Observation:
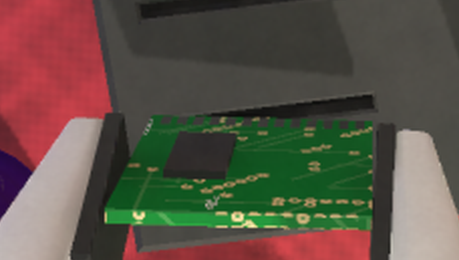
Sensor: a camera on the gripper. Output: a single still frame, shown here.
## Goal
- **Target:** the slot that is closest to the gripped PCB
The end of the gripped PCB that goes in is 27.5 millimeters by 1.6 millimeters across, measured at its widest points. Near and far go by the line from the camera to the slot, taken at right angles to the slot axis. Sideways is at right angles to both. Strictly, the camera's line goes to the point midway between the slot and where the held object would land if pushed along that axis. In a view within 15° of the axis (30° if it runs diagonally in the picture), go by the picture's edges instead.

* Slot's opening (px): [266, 114]
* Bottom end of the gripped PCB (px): [262, 123]
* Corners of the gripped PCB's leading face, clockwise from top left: [152, 114], [371, 120], [371, 132], [152, 126]
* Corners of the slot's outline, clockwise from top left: [158, 120], [372, 94], [374, 109], [160, 134]
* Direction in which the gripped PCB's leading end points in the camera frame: [-0.02, -0.24, 0.97]
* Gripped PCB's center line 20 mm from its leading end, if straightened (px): [243, 171]
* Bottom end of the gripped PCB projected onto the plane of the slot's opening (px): [265, 115]
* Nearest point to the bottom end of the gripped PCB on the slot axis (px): [262, 123]
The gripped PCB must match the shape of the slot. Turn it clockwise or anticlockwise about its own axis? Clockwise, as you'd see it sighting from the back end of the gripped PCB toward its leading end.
Anticlockwise
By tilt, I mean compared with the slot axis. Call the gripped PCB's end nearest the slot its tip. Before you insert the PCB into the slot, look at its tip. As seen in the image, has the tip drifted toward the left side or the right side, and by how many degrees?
The left side, 2 degrees
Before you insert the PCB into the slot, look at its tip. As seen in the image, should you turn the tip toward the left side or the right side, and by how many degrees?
The right side, 2 degrees
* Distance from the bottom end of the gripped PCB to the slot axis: 0.1 mm
